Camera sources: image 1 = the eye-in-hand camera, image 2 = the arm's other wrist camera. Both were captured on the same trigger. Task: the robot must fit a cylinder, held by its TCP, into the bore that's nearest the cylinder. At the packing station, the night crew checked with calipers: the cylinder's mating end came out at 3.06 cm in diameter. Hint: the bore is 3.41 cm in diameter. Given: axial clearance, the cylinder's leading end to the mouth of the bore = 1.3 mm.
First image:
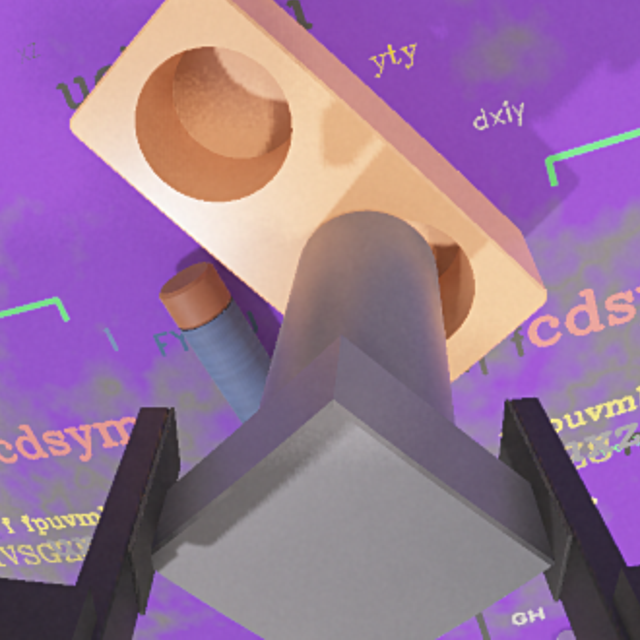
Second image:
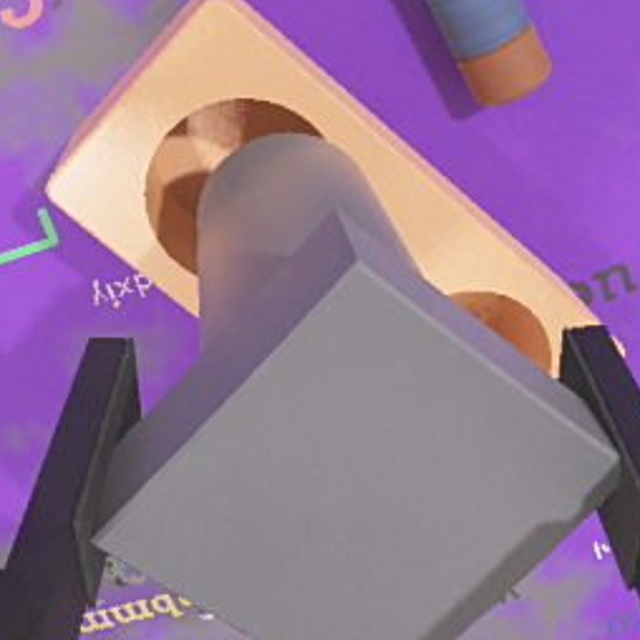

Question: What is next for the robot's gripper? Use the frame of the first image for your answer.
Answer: Move the cylinder 7.1 mm right and 4.3 mm to the far side. Then slide it straight in.
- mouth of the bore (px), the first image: (399, 291)
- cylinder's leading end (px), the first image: (366, 276)
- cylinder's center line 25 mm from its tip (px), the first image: (363, 332)
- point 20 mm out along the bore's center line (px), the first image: (400, 336)
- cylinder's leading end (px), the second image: (286, 219)
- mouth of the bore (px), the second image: (243, 195)
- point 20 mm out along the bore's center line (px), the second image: (248, 234)
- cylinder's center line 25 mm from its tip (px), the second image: (302, 274)
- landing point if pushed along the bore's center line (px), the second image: (286, 216)
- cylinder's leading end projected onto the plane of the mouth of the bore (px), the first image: (367, 273)
